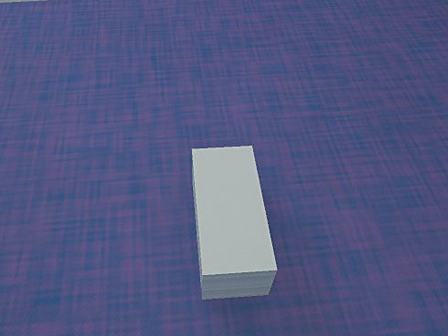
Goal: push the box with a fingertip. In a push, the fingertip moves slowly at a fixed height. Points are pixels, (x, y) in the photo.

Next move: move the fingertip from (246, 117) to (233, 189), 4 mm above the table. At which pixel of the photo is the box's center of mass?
(228, 218)

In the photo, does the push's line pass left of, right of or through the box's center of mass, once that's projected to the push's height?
Through it

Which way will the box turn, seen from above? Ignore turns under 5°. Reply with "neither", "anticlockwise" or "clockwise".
neither
